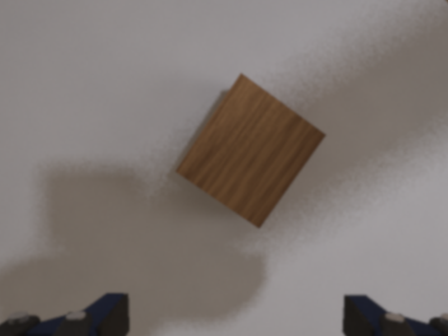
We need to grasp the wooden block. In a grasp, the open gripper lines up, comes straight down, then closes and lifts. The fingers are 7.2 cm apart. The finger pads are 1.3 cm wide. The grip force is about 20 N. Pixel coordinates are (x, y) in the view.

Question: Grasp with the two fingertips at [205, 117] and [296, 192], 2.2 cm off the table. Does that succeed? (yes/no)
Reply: yes
